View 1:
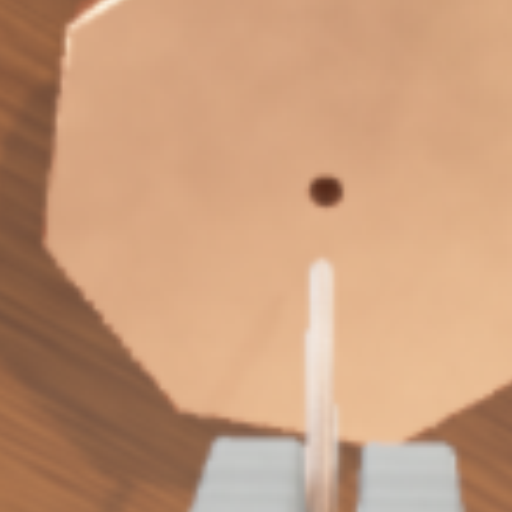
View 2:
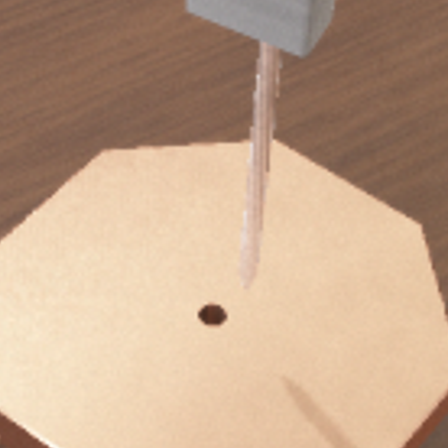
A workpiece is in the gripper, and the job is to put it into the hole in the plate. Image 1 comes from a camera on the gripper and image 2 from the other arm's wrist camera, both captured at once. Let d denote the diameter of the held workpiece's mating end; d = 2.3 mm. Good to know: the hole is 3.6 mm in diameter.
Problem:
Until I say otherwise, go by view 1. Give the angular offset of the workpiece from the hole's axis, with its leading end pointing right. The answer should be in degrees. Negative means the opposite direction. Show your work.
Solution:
Leading end at (321, 259)
30 mm back along its center line: (321, 401)
If it were straight, that would be at (310, 410)
The difference has a component of 9.9 px right
At about 11.61 px/mm, that's 9.9 / 11.61 = 0.9 mm
Its rear end leans asin(0.9 / 30) = 2° that way, so its leading end points left
Answer: -2
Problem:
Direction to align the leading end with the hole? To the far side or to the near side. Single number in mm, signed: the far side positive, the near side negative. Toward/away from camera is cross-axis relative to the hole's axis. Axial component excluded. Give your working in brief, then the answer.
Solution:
View 1: leading end at (321, 259), hole at (325, 191)
View 2: leading end at (246, 290), hole at (212, 315)
Let g be the gap along the axis, d the offset away from view 1's camera, and s the offset to the right in view 1
s ≈ 0.2 mm
In view 1 it looks 6.8 mm out along the axis: 0.4 g + 0.92 d = 6.8
In view 2 it looks 3.4 mm out along the axis: 0.61 g - 0.34 d + 0.72 s = 3.4
Solving: g = 7.6 mm, d = 4.1 mm
Answer: -4.1
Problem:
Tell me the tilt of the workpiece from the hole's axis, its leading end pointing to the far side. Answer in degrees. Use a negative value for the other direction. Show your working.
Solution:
If it were straight, the workpiece would be seen about 26° from end-on
It's seen about 24° from end-on
Its rear end leans 26 - 24 = 2° to the near side, so its leading end points to the far side
Answer: 2
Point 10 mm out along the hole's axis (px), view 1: (322, 232)
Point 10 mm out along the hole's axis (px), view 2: (218, 265)
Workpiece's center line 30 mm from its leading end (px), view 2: (264, 114)
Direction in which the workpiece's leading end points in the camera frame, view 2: [-0.01, 0.66, 0.75]
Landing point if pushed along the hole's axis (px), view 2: (241, 328)
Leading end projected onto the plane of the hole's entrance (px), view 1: (324, 227)
